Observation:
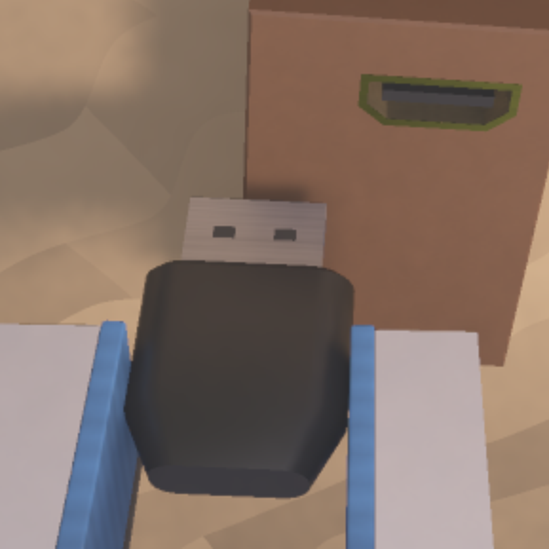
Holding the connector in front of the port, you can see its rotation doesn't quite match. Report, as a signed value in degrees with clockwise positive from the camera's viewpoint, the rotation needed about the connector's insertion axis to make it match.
+3 degrees

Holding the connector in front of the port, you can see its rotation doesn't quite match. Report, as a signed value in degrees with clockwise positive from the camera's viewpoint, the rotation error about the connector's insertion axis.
-3 degrees

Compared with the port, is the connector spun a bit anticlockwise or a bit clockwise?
anticlockwise

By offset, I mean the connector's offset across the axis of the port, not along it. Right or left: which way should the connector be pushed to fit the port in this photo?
It should be pushed to the right.

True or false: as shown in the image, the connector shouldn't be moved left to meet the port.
True

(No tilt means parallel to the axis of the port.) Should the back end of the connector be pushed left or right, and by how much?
Right, 2°

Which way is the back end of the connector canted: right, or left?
It's canted left.

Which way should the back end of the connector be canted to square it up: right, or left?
It should be canted right.

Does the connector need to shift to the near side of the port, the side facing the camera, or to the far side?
near

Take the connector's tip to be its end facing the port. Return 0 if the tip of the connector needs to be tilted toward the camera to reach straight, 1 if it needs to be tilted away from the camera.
1

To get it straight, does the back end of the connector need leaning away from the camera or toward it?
Toward the camera
